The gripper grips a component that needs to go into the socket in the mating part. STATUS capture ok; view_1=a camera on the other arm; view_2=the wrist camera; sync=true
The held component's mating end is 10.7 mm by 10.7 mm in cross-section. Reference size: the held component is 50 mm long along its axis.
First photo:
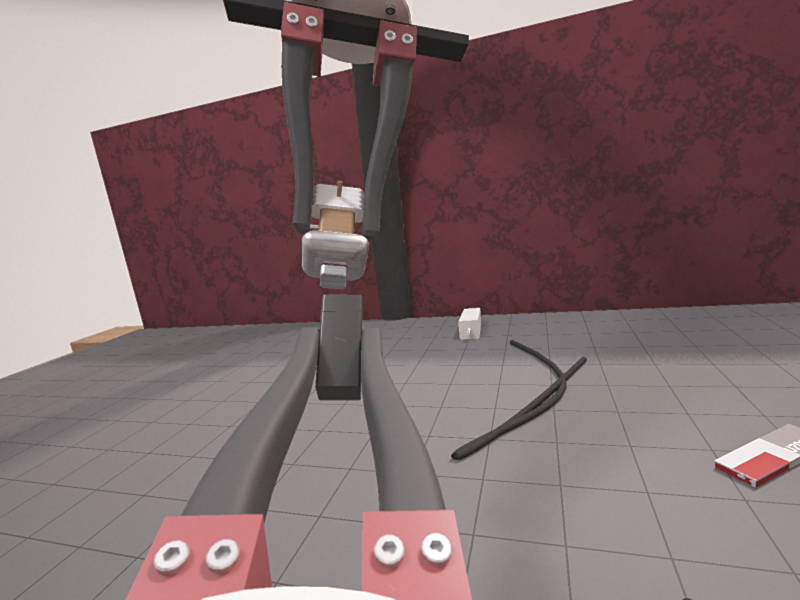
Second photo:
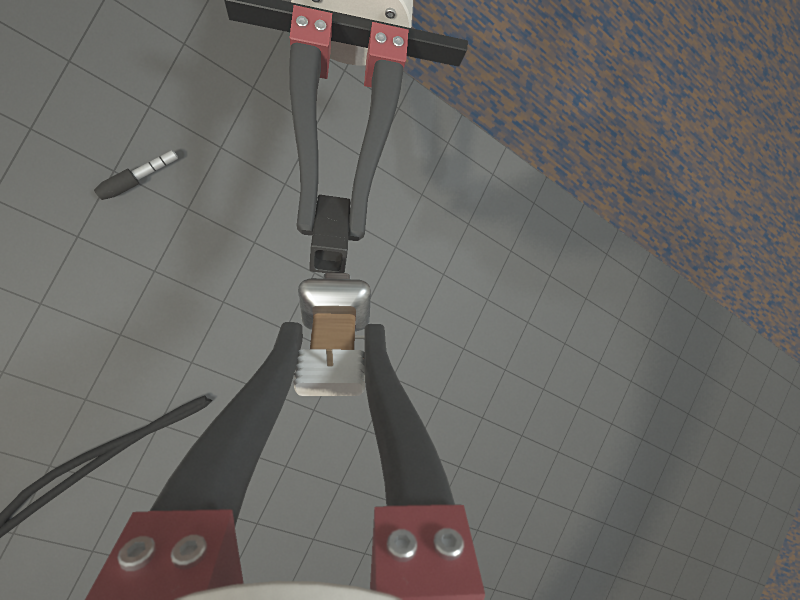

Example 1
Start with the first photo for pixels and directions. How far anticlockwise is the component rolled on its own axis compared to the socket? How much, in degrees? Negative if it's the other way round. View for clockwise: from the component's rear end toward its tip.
6.3
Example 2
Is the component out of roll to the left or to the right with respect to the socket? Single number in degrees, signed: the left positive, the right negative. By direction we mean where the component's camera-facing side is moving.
-6.3
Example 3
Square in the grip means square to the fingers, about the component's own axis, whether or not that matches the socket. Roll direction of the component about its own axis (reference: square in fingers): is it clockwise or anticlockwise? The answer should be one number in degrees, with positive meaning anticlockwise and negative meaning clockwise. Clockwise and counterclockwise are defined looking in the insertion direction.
0.0
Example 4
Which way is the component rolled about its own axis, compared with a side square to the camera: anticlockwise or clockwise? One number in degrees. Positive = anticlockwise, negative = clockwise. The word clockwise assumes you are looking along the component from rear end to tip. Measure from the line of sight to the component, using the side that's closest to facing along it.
1.0
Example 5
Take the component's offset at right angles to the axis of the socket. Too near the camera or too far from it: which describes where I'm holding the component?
Too far from it.
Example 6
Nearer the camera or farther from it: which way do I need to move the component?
Nearer the camera.
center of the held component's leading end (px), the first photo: (333, 281)
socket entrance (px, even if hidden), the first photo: (343, 304)
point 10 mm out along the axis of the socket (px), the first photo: (344, 283)
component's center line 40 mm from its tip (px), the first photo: (337, 208)
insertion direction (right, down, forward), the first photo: [0.03, 0.86, -0.52]
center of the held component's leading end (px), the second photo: (337, 281)
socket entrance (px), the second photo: (328, 261)
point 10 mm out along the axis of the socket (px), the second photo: (326, 278)
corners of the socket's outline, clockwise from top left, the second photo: (315, 249), (342, 253), (340, 272), (313, 269)
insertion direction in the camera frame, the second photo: [-0.05, -0.75, 0.67]
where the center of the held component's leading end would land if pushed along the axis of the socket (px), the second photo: (338, 263)
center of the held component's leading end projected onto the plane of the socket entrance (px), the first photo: (331, 304)
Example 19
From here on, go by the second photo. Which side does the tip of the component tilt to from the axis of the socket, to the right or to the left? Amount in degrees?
0.0°
